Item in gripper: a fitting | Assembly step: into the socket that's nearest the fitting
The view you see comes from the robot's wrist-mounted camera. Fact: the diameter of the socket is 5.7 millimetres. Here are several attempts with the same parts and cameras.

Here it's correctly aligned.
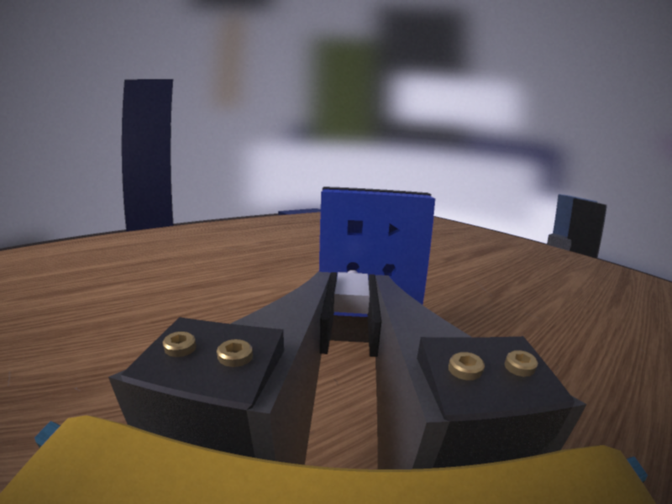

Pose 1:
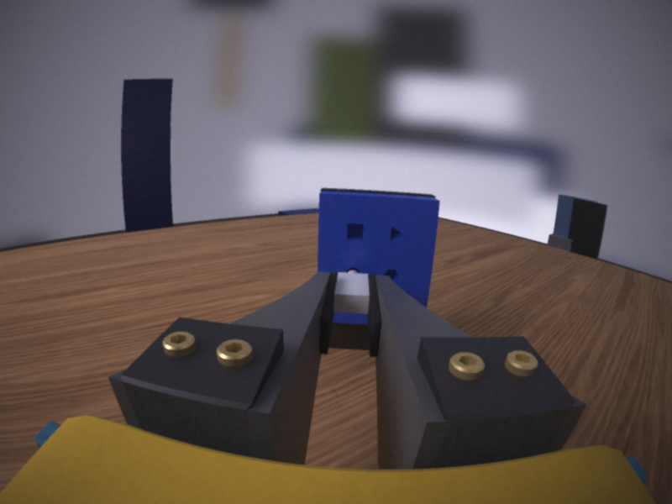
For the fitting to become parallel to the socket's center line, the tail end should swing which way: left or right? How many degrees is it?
0.3 deg right
